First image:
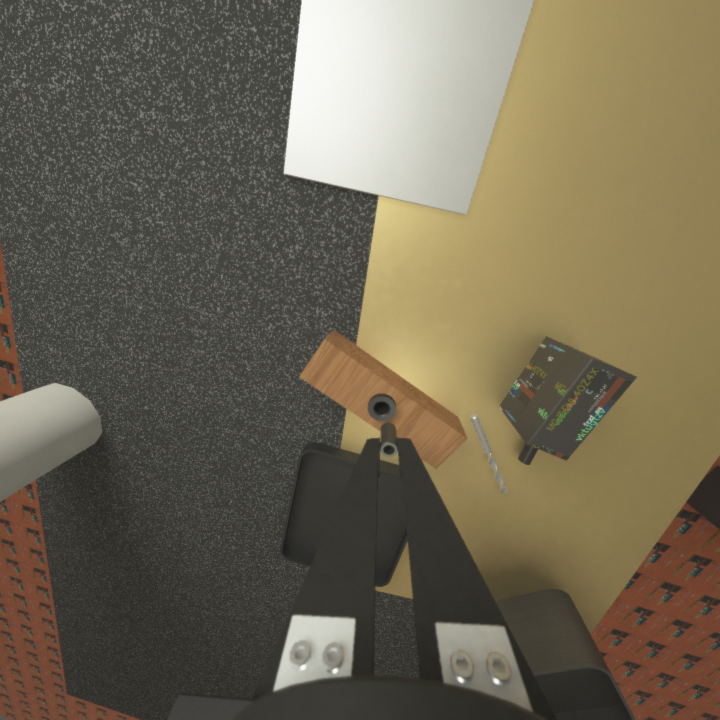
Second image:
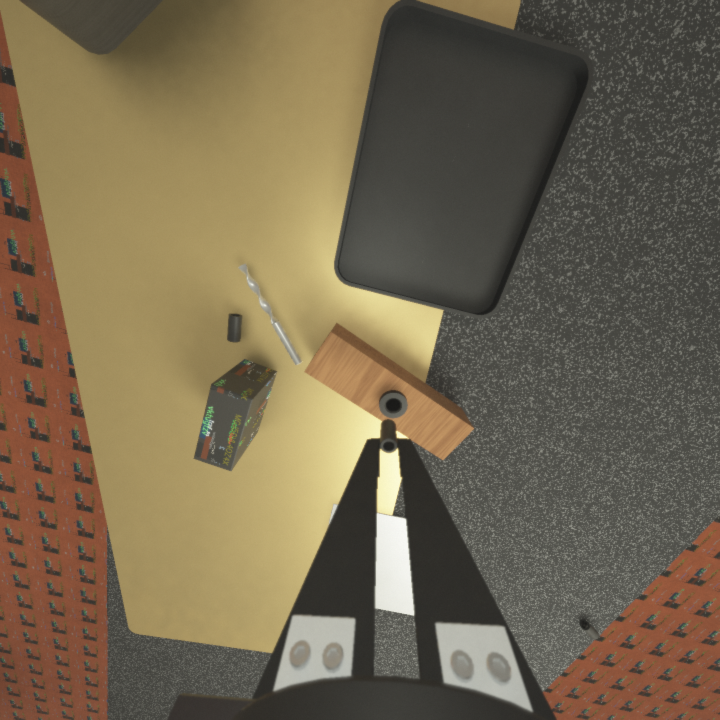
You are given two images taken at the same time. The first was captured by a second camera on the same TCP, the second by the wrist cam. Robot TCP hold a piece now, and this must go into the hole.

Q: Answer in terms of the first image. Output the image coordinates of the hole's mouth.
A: x=381, y=409

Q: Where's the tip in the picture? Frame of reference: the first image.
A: x=388, y=429

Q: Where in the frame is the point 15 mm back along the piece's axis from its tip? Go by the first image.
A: x=388, y=444

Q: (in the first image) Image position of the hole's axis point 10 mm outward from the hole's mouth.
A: x=381, y=416

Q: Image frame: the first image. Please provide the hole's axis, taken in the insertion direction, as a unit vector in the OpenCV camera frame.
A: [0.11, -0.32, 0.94]

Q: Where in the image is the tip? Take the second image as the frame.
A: x=388, y=426

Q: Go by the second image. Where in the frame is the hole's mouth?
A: x=393, y=405

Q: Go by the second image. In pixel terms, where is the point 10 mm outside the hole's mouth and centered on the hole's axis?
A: x=394, y=413

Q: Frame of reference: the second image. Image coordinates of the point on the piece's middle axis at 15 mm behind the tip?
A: x=388, y=441

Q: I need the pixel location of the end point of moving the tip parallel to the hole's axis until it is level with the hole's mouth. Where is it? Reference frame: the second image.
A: x=386, y=405

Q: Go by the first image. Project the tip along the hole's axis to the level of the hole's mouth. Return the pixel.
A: x=388, y=409
